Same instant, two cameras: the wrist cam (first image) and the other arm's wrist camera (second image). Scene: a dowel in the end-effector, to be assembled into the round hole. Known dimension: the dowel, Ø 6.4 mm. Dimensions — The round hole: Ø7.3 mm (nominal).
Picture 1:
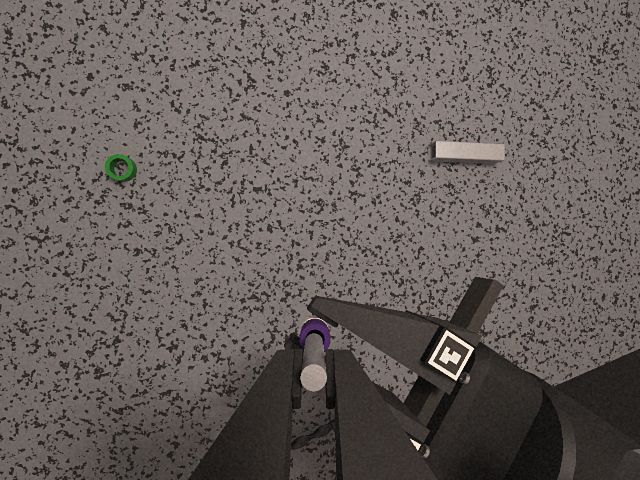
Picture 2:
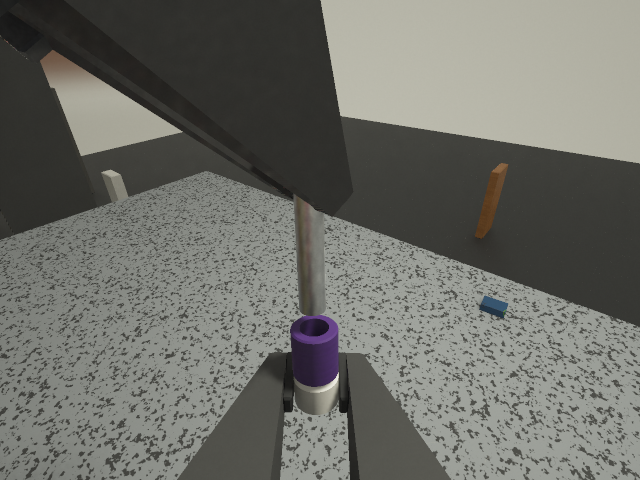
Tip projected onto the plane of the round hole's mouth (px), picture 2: [313, 326]
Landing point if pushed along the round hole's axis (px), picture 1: [314, 339]

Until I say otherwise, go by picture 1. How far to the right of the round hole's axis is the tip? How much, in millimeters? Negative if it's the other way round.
-0.4
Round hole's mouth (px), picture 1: [315, 339]
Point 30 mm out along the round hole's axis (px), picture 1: [315, 360]
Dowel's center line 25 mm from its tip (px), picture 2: [308, 207]
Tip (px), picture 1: [314, 342]
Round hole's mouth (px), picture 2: [314, 327]
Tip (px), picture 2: [312, 308]
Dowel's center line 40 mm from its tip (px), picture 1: [313, 377]

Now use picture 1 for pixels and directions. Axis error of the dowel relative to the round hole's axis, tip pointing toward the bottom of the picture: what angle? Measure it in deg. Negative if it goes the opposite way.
0
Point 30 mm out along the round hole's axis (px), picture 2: [309, 208]
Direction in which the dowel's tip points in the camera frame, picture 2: [0.02, 0.93, 0.37]
